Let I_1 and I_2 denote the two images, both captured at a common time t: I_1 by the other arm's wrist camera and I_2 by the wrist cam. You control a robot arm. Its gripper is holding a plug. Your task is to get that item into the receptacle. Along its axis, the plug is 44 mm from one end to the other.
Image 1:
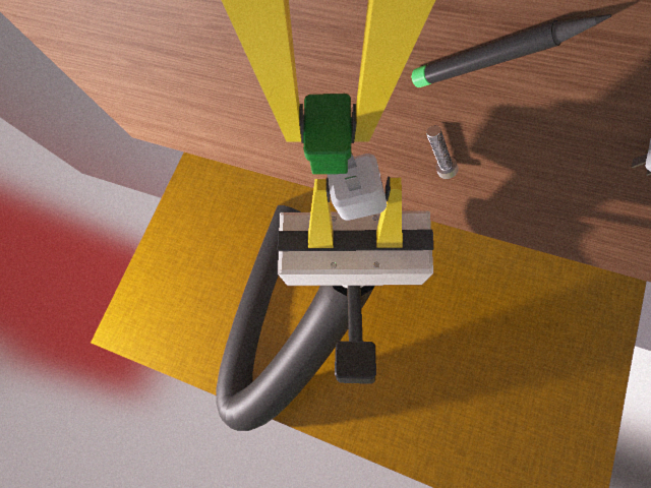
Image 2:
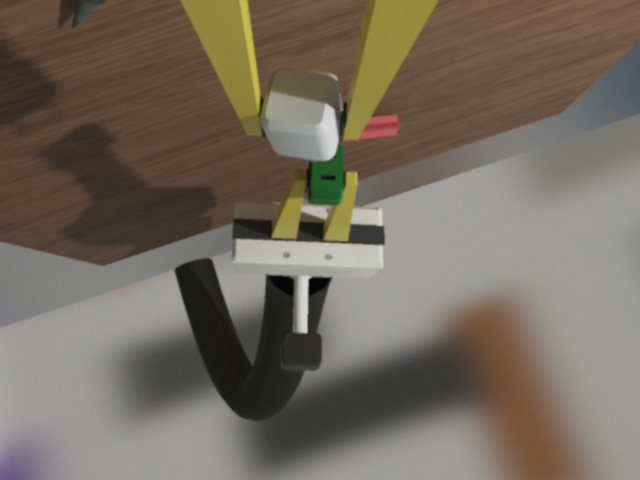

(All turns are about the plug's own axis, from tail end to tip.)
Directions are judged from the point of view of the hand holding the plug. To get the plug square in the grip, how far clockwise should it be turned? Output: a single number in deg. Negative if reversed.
-10
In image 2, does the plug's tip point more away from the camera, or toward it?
Away
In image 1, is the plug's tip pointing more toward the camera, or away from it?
Toward
